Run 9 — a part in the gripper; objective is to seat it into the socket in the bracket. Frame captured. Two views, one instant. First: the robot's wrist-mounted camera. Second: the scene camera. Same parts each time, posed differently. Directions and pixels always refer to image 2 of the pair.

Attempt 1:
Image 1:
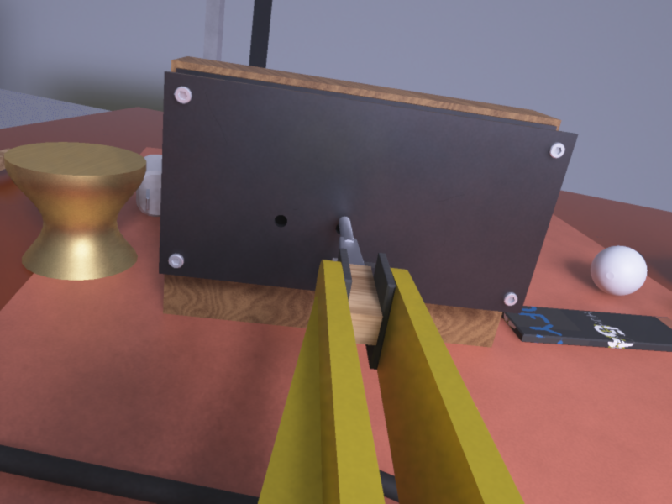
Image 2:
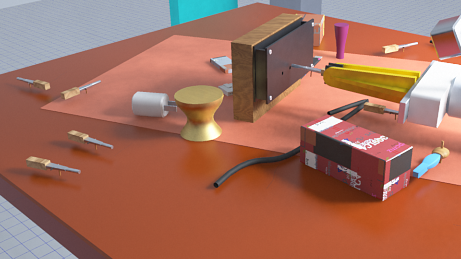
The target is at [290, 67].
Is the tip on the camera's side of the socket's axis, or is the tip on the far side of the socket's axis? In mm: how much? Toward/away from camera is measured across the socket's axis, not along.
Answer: Camera's side, 1.1 mm
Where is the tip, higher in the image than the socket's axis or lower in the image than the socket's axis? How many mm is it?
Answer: Higher, 3.0 mm
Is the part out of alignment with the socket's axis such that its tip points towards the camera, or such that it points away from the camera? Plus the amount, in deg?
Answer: Towards, 1 deg

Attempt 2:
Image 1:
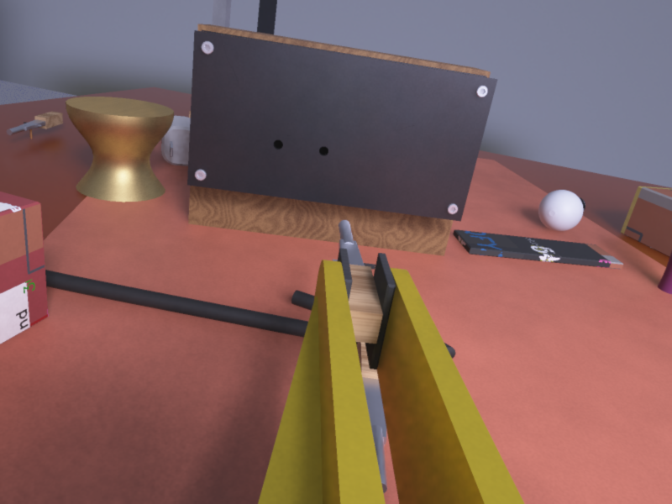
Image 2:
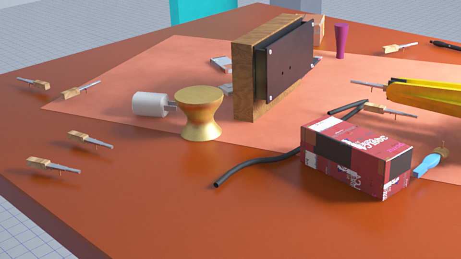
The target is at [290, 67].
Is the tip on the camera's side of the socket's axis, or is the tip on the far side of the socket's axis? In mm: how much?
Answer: Far side, 8.1 mm
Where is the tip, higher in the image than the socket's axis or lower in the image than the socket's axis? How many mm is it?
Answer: Lower, 4.5 mm
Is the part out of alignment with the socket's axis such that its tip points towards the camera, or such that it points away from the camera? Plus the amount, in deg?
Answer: Towards, 1 deg

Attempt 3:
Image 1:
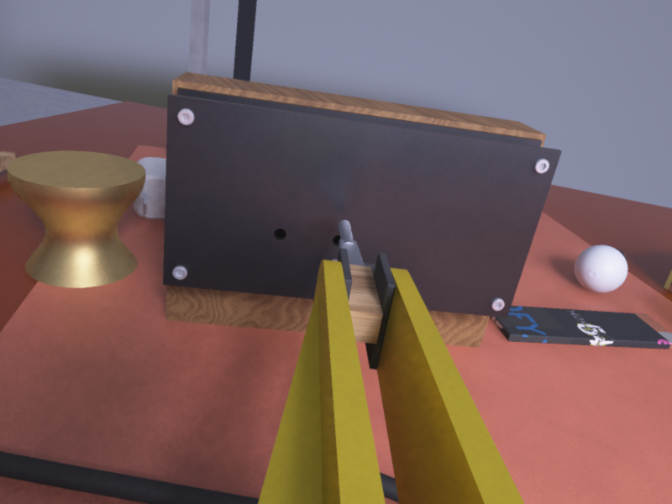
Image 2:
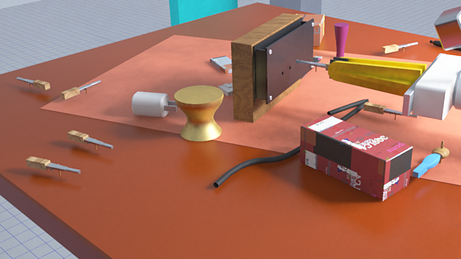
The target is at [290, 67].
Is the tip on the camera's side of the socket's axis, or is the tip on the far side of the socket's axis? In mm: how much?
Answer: Camera's side, 3.4 mm
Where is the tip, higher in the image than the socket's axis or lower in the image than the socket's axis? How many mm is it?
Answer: Higher, 8.1 mm
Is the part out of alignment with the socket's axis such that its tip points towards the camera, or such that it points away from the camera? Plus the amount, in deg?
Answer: Away, 1 deg

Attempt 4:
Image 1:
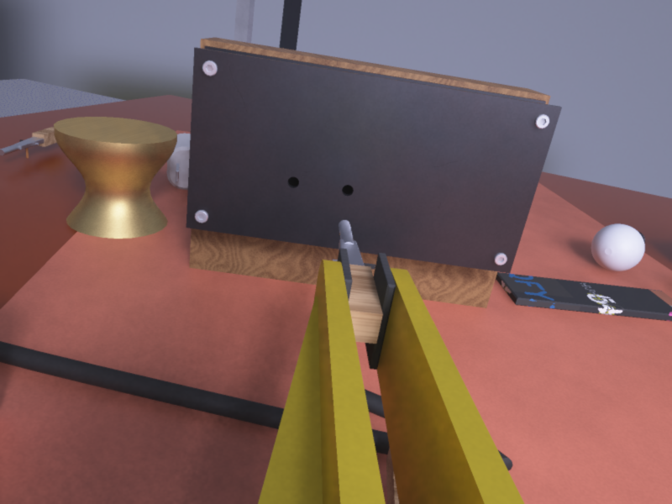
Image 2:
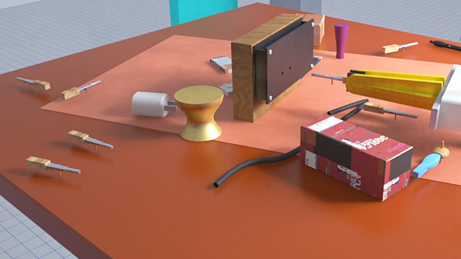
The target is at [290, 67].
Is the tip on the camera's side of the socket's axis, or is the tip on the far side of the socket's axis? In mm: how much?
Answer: Far side, 0.3 mm
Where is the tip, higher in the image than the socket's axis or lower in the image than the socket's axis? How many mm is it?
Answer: Lower, 3.7 mm
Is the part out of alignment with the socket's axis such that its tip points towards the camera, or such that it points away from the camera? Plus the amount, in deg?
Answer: Towards, 3 deg

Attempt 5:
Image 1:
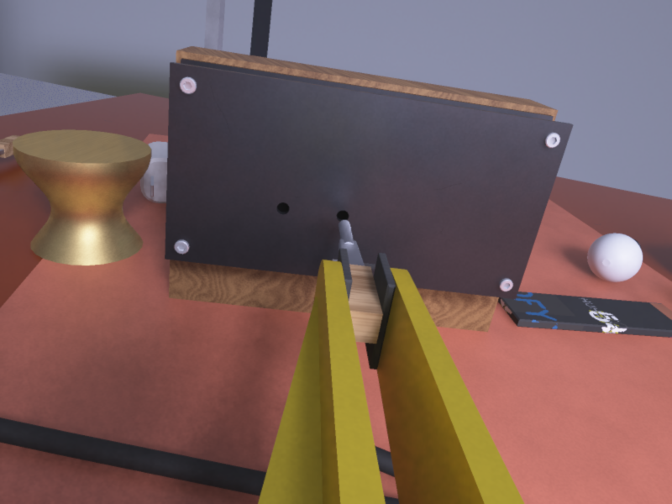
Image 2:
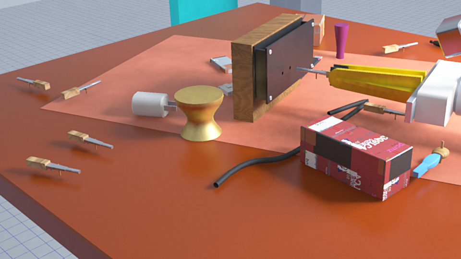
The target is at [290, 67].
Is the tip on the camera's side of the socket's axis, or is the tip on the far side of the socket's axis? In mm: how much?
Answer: 0.0 mm
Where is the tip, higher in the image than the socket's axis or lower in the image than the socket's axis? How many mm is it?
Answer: 0.0 mm
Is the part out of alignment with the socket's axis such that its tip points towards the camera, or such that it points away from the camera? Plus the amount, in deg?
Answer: 0 deg

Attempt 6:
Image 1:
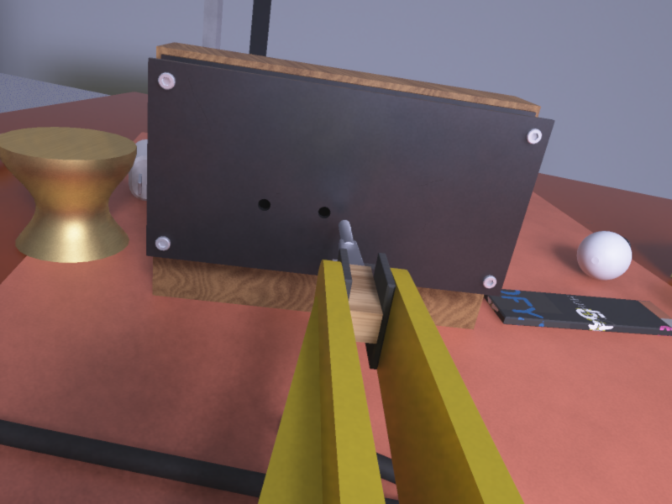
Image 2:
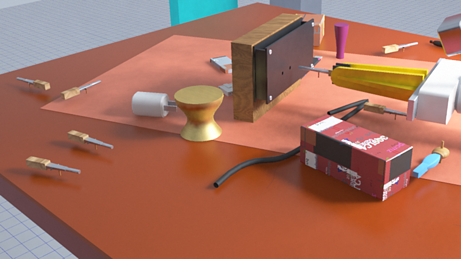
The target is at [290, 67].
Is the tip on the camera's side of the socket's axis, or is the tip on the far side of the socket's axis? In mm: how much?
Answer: Far side, 5.8 mm
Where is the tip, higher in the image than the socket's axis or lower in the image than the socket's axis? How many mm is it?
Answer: Higher, 1.9 mm
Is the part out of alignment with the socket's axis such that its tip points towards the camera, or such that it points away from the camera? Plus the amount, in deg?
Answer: 0 deg
